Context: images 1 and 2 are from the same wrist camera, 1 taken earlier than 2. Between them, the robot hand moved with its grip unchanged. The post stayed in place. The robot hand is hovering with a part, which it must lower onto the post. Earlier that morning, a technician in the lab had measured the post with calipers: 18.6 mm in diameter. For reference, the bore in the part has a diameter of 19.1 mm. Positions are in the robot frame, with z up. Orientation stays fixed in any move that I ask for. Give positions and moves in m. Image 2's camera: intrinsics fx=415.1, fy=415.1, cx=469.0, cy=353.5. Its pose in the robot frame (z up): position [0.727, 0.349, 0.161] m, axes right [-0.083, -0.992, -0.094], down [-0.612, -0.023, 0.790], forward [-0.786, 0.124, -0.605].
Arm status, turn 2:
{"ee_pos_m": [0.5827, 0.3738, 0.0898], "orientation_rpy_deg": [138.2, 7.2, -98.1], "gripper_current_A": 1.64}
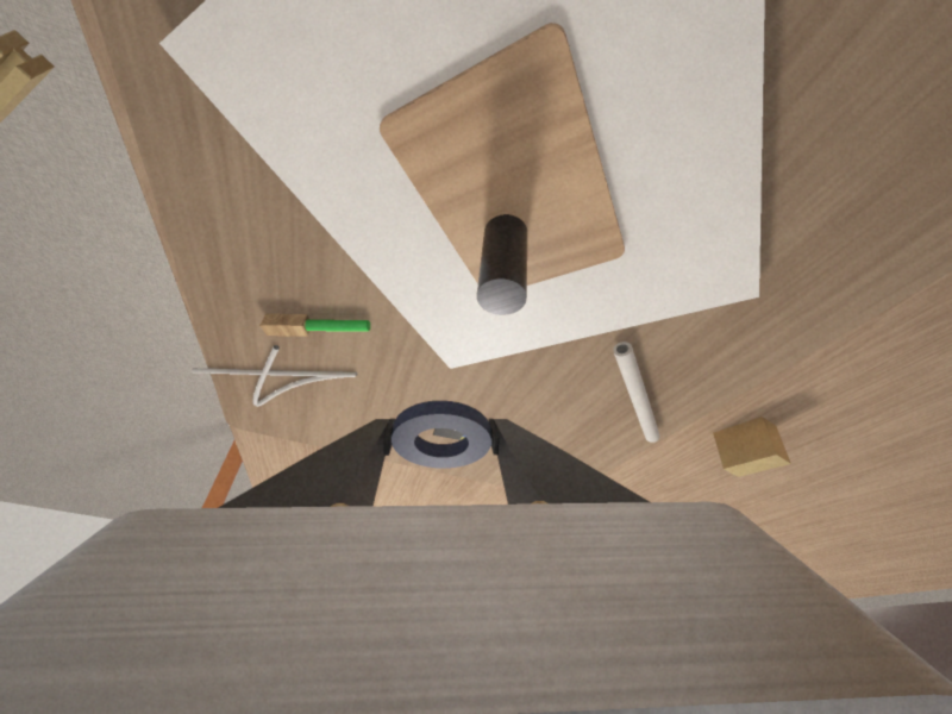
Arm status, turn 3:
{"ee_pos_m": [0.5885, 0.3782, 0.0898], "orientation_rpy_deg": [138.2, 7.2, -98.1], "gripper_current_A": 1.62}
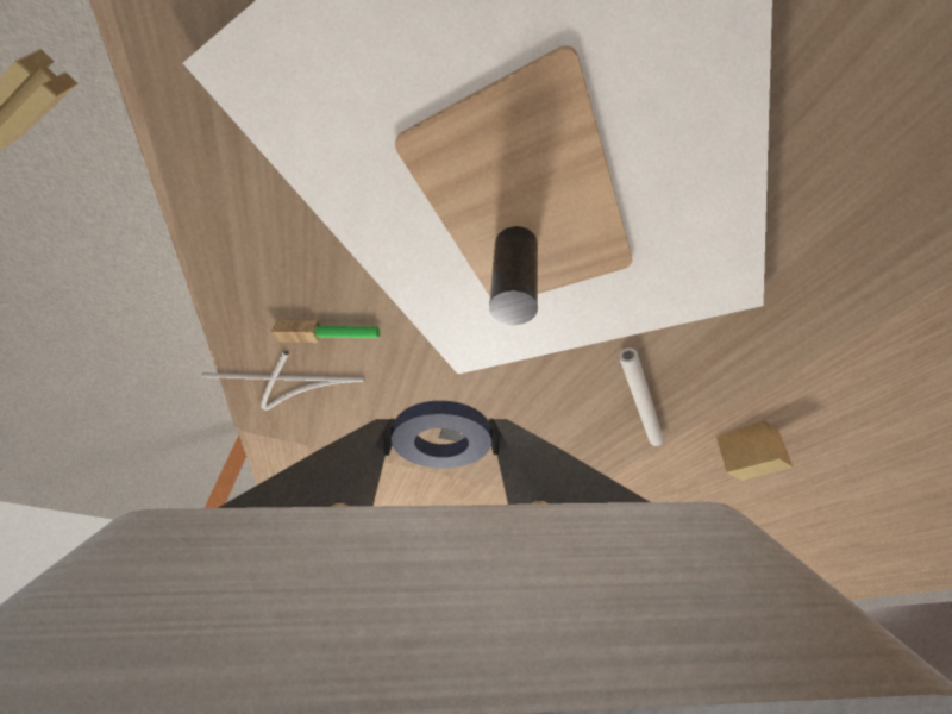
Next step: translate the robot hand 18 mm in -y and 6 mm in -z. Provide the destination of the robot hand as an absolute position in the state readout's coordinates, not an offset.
[0.5885, 0.3602, 0.0838]
